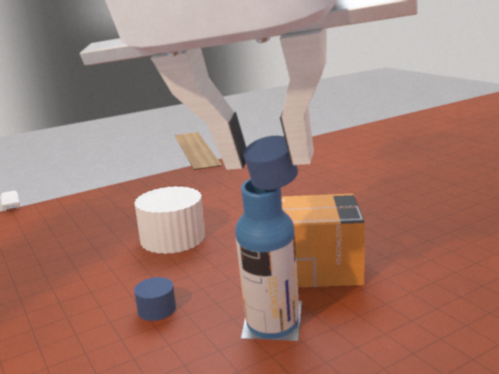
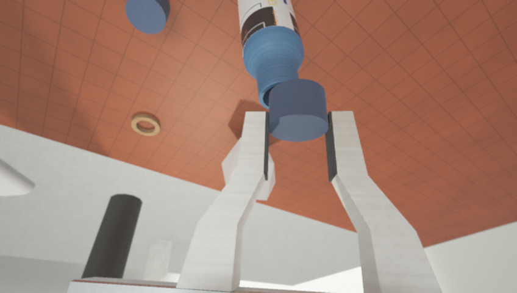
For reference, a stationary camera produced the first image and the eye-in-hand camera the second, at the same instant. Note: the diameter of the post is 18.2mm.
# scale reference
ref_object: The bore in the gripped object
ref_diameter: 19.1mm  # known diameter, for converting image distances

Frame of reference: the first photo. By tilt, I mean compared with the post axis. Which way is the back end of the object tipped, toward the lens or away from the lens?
Toward the lens
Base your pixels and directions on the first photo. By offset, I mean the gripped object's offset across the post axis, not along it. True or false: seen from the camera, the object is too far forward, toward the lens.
False
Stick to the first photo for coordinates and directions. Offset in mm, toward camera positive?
-2 mm
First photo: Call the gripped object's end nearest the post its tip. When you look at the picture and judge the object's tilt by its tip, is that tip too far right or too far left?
The tip is too far right.
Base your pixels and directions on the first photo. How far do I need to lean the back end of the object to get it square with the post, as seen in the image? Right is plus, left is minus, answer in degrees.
9°
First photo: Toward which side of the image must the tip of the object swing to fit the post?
Left
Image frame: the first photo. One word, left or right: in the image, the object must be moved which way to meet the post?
left
